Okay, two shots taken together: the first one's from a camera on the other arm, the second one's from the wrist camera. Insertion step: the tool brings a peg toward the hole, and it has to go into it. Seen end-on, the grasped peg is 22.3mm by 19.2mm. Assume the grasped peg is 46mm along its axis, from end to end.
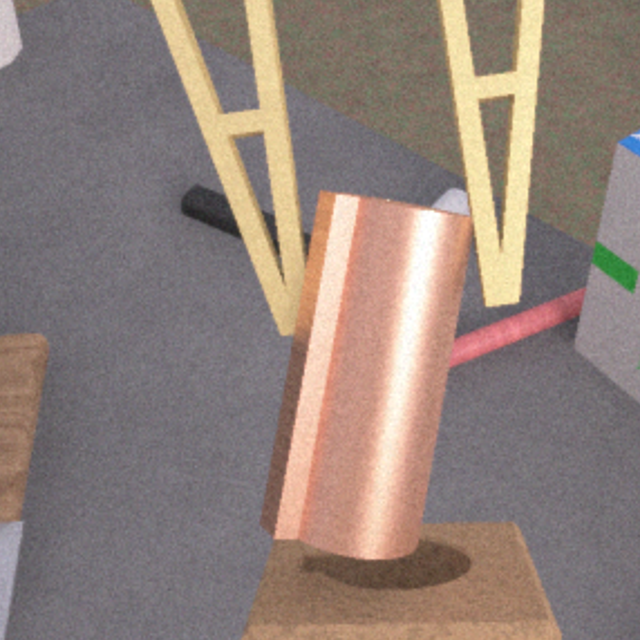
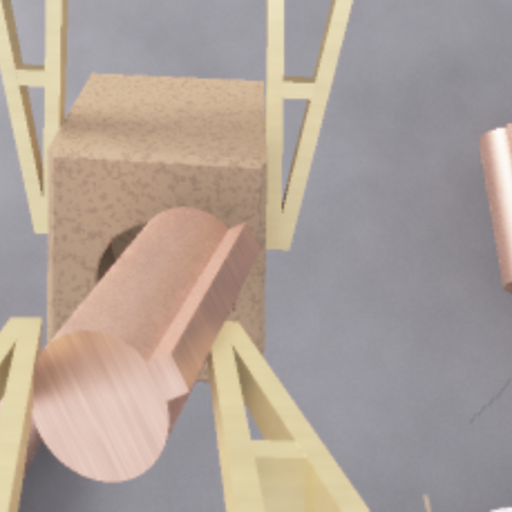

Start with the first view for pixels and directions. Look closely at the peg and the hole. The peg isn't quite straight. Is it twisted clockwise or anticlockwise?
anticlockwise
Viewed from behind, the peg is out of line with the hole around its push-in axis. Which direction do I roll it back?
Clockwise
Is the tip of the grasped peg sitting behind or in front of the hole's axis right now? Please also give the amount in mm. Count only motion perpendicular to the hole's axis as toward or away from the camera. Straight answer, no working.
In front, 7.3 mm
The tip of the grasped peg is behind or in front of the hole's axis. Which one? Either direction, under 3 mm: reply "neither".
In front
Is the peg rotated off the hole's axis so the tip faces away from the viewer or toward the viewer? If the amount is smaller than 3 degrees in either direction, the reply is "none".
none
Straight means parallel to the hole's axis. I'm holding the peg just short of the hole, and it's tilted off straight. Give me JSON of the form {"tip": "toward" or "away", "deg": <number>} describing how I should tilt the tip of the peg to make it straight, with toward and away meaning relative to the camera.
{"tip": "toward", "deg": 2}
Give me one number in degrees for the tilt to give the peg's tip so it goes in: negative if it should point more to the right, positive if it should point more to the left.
-12°
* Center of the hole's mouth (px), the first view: [396, 560]
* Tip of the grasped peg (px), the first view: [349, 530]
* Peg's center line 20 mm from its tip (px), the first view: [375, 387]
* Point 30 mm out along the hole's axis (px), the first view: [391, 352]
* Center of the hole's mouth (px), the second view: [155, 284]
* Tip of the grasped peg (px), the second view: [189, 263]
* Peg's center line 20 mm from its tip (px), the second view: [155, 315]
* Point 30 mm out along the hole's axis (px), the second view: [137, 378]
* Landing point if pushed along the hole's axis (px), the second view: [192, 246]
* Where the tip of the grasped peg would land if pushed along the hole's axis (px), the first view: [350, 580]
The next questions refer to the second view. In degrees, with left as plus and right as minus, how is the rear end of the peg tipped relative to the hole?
+12°
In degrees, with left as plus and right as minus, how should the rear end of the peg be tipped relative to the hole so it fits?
-12°
